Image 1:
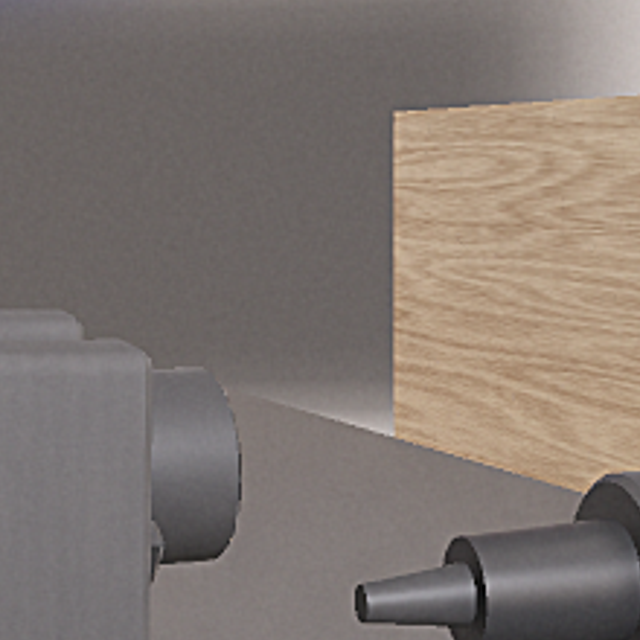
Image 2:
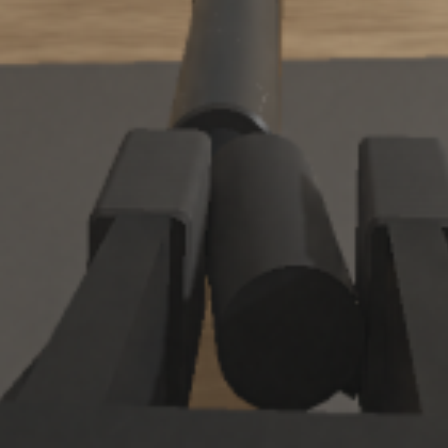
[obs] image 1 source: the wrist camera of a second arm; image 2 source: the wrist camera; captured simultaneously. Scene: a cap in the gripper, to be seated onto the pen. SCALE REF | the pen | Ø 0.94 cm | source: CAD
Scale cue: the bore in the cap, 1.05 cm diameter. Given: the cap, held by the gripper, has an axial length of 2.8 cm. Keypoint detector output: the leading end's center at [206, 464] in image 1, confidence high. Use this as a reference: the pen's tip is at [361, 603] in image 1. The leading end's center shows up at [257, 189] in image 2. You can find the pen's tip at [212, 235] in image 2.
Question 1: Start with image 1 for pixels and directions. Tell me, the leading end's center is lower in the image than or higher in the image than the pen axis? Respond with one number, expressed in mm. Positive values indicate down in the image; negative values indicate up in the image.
-10.3
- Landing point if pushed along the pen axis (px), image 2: [259, 140]
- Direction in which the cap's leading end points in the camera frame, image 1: [0.94, -0.08, 0.34]
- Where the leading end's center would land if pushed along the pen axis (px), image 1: [385, 451]
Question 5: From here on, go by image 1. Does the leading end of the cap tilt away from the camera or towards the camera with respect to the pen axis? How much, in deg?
7° away
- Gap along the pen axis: 12.5 mm
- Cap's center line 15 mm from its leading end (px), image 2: [273, 259]
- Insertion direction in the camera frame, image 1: [0.97, -0.08, 0.23]
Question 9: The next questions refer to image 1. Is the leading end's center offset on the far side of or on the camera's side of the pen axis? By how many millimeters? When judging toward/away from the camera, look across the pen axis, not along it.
7.6 mm to the camera's side
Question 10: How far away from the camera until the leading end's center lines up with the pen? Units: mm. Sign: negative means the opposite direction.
7.6
